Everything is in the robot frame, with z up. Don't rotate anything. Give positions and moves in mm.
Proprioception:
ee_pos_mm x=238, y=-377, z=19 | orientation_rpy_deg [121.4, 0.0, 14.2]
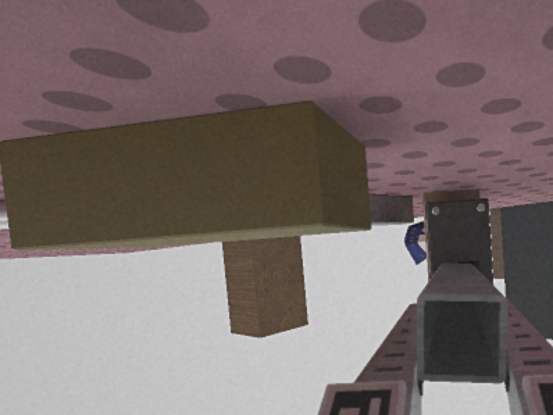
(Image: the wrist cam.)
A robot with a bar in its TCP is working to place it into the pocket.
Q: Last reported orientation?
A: [121.4, 0.0, 14.2]
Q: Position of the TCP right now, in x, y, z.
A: x=238, y=-377, z=19
